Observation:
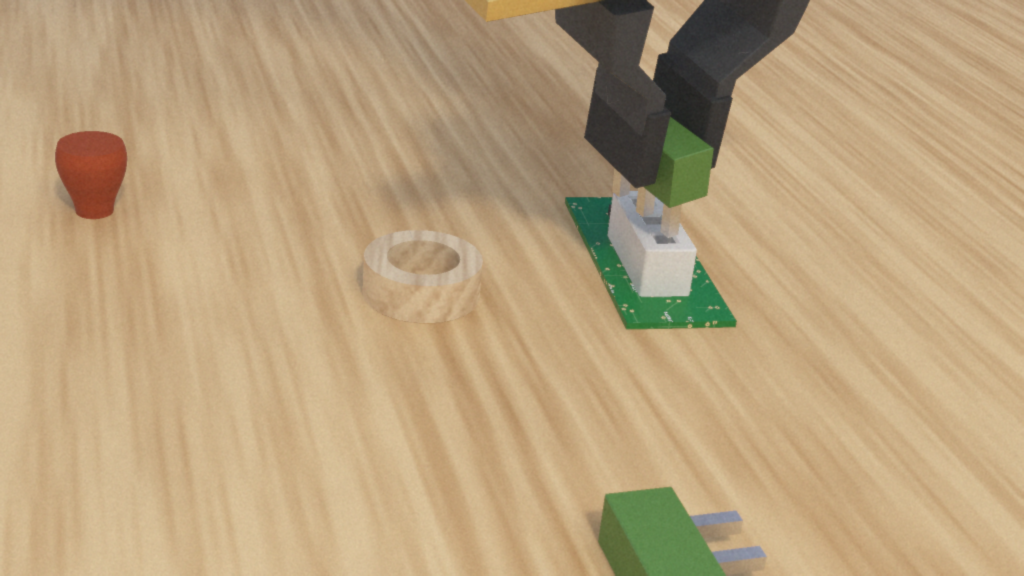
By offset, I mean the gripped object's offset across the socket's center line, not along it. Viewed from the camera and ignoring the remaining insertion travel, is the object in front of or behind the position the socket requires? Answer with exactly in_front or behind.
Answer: in_front
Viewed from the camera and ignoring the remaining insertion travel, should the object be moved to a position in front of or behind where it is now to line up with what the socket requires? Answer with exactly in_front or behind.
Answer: behind
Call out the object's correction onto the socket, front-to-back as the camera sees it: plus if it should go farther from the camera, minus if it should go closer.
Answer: +3.7 mm
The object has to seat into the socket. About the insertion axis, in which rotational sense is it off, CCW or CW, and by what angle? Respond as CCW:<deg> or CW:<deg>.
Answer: CCW:21
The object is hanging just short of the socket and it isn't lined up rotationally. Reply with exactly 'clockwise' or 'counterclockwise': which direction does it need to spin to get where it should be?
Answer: clockwise
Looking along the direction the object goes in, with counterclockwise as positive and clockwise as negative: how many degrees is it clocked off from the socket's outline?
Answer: 21°
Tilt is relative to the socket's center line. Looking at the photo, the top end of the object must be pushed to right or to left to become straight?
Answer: right
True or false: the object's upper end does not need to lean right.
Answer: false
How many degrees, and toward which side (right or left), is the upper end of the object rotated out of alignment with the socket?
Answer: 2° to the left
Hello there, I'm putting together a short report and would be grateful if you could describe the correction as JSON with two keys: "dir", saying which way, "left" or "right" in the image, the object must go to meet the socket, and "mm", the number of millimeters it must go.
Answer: {"dir": "right", "mm": 2.9}
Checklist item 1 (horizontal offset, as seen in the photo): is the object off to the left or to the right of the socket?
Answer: Left
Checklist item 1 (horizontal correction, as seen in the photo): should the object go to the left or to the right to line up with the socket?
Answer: Right
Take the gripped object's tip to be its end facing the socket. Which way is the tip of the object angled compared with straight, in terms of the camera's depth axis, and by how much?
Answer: Away from the camera, 8°
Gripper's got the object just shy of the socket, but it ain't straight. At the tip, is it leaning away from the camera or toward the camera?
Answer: Away
